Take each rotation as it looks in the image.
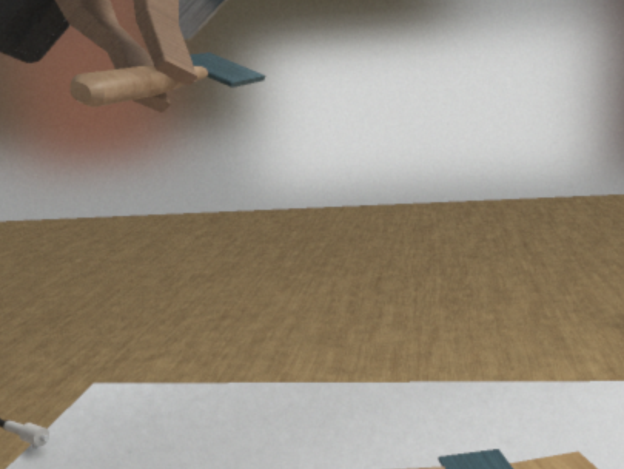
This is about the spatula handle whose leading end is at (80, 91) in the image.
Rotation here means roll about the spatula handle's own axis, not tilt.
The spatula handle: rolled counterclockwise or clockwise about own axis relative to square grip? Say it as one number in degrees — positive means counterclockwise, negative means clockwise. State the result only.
29

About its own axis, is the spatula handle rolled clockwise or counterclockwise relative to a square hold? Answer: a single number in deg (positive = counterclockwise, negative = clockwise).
29
